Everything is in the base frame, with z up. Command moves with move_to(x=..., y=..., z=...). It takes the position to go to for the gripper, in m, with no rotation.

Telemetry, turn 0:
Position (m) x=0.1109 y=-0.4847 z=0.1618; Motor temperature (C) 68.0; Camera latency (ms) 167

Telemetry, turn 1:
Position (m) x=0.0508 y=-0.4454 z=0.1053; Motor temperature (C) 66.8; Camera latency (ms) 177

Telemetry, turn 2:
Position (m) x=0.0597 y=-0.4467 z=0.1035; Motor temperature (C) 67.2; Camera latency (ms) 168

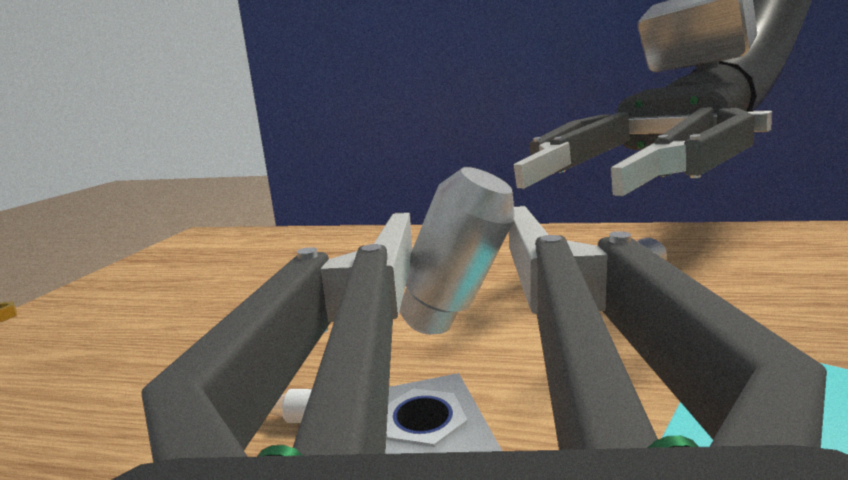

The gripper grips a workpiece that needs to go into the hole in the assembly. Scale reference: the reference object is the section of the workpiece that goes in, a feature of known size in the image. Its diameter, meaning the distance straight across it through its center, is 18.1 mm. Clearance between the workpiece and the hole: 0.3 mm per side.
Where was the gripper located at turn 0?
x=0.1109 y=-0.4847 z=0.1618
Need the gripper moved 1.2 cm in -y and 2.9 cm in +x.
move_to(x=0.0887, y=-0.4587, z=0.1035)
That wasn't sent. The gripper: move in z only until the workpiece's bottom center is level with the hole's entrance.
move_to(x=0.0597, y=-0.4467, z=0.0662)
